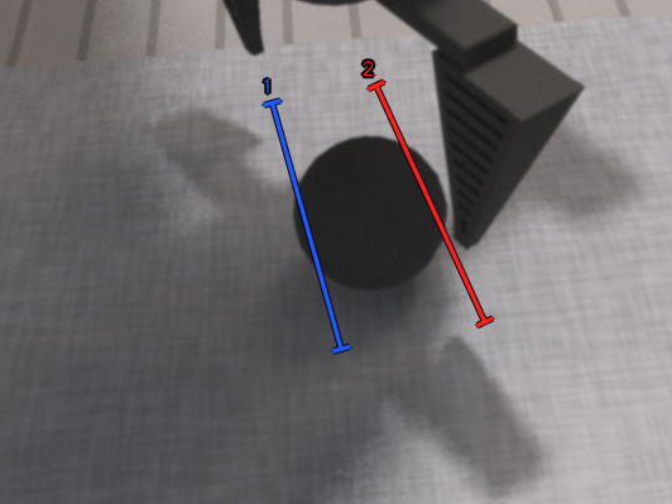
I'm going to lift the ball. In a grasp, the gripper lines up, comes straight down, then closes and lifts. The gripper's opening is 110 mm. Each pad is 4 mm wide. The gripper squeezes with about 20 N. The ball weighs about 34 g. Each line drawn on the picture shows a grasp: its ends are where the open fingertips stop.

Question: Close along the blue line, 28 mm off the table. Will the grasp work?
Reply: No
